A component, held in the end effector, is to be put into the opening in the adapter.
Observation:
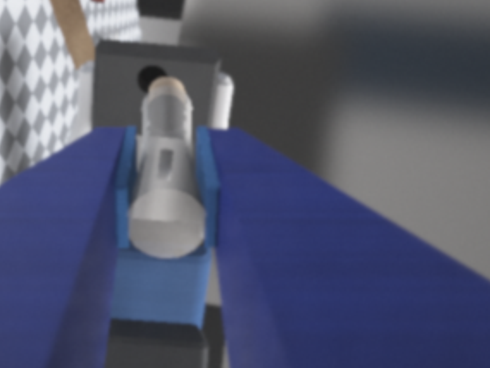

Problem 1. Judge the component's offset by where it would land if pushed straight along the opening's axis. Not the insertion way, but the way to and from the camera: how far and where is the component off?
4.6 mm too close to the camera
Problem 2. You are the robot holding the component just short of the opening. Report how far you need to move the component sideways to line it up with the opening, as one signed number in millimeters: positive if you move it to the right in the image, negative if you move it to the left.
-5.1 mm
